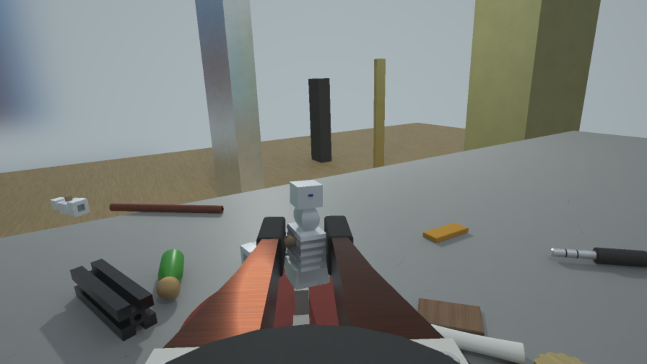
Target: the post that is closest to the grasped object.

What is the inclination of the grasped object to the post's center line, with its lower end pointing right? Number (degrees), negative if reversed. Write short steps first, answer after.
Lower end at (307,278)
30 mm back along its center line: (306,217)
If it were straight, that would be at (304,218)
The difference has a component of 2.4 px right
At about 2.24 px/mm, that's 2.4 / 2.24 = 1.1 mm
Its tail end leans asin(1.1 / 30) = 2° that way, so its lower end points left
Answer: -2

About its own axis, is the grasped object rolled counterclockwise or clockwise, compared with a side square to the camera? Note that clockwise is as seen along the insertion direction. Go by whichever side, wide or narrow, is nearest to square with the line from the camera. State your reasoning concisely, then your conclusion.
Across its lower end, its midline runs from (289,281) to (323,275)
Square to the camera, that would run from (288,278) to (324,277)
So it's rolled about 19° counterclockwise
Answer: counterclockwise

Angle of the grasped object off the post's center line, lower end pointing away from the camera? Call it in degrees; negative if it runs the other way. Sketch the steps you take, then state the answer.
If it were straight, the grasped object would be seen about 59° from end-on
It's seen about 63° from end-on
Its tail end leans 63 - 59 = 4° farther from the camera, so its lower end points closer to the camera
Answer: -4

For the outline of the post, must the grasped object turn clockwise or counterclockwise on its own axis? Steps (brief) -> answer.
Across its lower end, its midline runs from (289,281) to (323,275)
Matched to the post, that would run from (288,278) to (324,277)
So it's rolled about 19° counterclockwise
Answer: clockwise

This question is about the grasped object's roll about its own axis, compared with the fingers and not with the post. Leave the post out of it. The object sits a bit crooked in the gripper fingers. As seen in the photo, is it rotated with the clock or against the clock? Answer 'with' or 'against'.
against

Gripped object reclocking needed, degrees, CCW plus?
-19°

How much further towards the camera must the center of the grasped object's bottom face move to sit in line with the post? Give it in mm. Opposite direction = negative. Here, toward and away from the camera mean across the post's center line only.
+8.5

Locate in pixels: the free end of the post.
(301,319)

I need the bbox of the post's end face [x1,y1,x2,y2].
[292, 314, 309, 325]

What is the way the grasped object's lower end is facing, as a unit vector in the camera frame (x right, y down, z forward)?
[0.00, 0.98, 0.22]

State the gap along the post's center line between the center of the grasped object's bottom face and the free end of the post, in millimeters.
16.0 mm

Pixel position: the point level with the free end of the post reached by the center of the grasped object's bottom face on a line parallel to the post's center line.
(308,308)

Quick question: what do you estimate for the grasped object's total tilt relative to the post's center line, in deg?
4°
